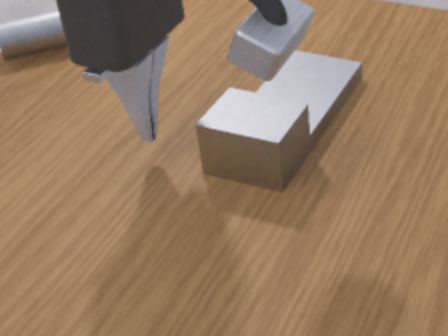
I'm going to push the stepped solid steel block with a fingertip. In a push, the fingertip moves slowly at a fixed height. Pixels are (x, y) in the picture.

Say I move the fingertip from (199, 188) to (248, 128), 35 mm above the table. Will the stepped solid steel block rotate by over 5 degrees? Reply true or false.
false
